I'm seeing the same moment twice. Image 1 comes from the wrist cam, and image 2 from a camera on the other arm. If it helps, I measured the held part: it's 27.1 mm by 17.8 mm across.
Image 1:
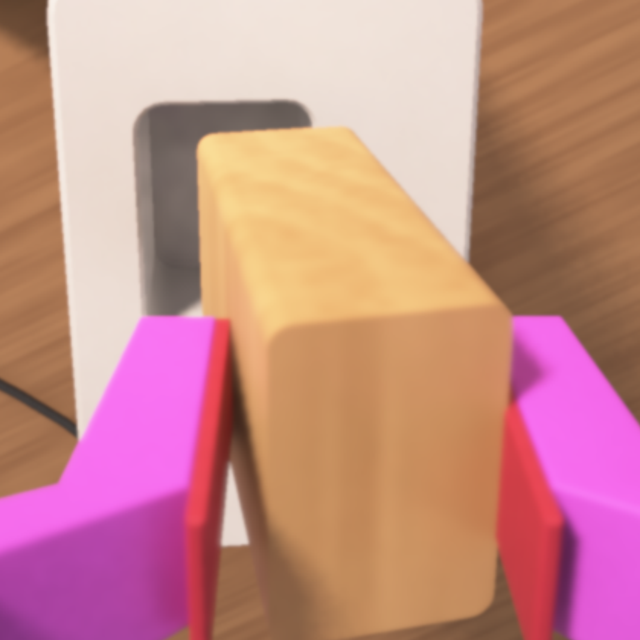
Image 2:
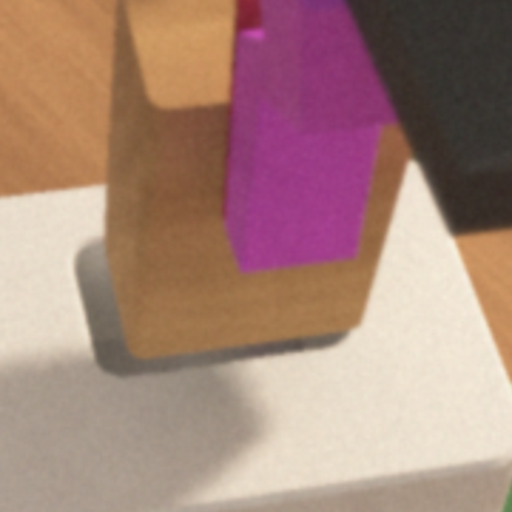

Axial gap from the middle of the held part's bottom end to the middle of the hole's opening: 9 mm
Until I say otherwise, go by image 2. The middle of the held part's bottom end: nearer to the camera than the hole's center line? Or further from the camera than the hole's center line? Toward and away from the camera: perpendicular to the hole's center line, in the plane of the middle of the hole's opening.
Nearer
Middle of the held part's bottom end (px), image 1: (278, 243)
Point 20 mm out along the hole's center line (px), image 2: (218, 171)
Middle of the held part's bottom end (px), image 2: (232, 278)
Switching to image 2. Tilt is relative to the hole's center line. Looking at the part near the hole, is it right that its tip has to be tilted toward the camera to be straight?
Yes
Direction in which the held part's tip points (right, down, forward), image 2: [-0.09, 0.44, 0.89]
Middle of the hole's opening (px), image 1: (227, 223)
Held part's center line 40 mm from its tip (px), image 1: (380, 463)
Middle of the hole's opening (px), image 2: (208, 292)
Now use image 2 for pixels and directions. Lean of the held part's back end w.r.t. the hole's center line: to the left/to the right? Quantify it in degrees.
Right, 2 degrees
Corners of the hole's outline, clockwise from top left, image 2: (67, 243), (308, 212), (353, 342), (99, 377)
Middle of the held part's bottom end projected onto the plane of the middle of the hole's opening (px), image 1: (274, 214)
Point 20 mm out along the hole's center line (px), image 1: (230, 301)
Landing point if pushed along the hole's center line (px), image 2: (227, 327)
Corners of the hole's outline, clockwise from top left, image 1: (135, 106), (313, 102), (312, 330), (146, 337)
